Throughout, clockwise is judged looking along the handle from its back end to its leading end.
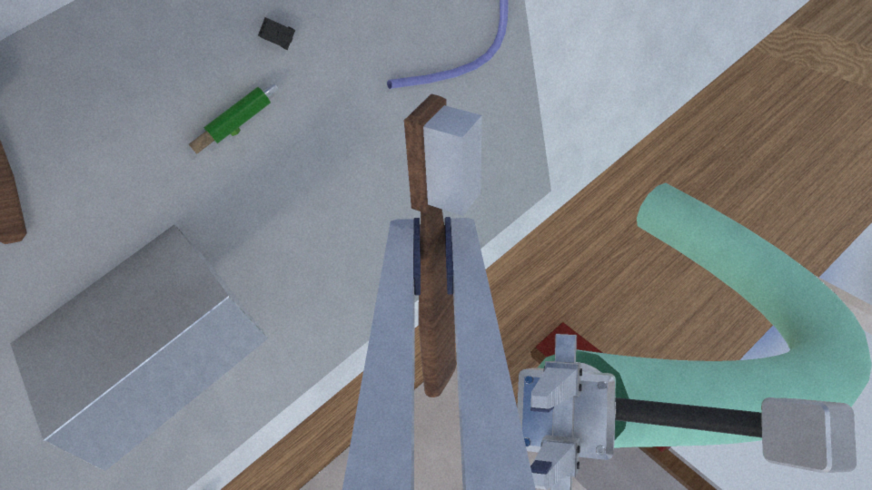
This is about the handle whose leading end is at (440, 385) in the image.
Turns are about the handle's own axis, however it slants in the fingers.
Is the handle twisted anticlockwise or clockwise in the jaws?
Clockwise

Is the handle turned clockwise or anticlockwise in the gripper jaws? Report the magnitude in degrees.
Clockwise, 30°
